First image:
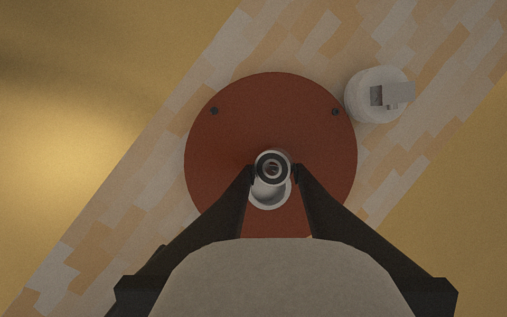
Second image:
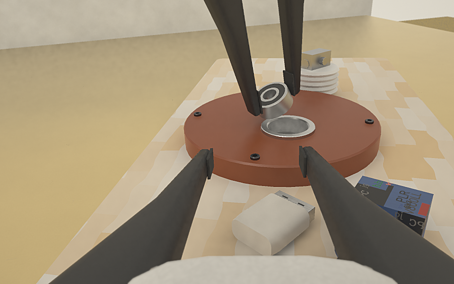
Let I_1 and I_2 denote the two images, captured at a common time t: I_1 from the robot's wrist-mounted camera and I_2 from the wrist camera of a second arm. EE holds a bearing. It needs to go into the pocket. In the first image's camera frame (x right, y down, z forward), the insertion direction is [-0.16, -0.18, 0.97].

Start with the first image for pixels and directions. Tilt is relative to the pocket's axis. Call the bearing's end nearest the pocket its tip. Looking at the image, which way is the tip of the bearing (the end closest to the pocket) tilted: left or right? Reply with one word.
right

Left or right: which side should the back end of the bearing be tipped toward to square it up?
Right

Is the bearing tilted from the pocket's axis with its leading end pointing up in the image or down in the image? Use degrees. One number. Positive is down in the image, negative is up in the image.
-2

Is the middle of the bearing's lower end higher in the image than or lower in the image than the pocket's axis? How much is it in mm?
Higher, 20.2 mm

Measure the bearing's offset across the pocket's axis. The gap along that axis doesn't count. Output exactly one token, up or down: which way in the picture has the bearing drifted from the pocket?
up

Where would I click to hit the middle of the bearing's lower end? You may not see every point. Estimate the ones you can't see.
(275, 165)

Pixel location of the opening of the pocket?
(269, 188)

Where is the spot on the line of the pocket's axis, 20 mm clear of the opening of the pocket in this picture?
(275, 195)

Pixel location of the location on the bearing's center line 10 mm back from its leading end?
(272, 168)

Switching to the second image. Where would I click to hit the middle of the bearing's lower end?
(275, 105)

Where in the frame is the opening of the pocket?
(287, 125)

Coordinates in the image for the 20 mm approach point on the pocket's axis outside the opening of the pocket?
(288, 98)

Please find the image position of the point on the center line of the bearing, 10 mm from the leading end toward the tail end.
(270, 95)

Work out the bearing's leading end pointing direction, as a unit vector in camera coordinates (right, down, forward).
[0.44, 0.66, 0.61]

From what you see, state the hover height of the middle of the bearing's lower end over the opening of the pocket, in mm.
7.7 mm

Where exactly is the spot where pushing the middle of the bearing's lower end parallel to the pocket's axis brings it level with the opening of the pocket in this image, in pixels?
(275, 115)

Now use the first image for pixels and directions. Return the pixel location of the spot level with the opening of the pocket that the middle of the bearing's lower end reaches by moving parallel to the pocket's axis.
(273, 163)

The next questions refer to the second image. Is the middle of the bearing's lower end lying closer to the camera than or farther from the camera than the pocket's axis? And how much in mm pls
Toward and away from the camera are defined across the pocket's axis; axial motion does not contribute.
Farther, 18.3 mm
